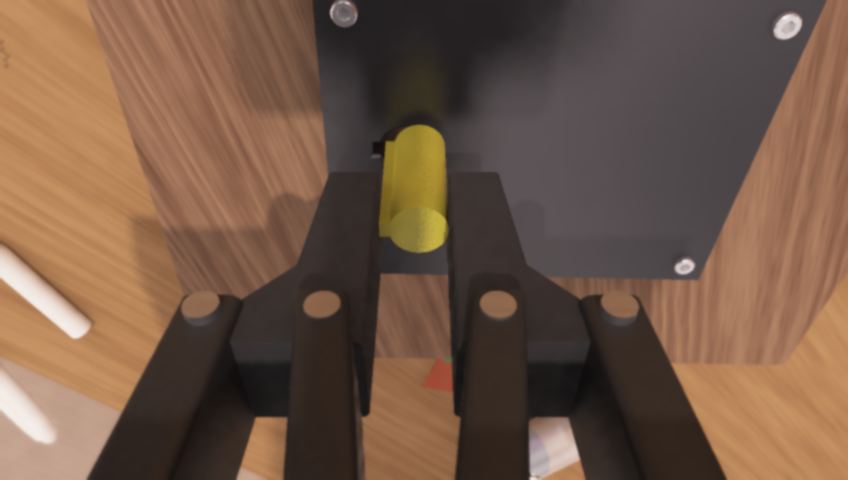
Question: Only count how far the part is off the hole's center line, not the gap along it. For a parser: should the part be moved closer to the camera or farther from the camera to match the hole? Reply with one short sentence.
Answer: It should be moved farther from the camera.

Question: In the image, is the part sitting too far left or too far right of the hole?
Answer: Right

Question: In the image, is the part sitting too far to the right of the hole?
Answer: Yes
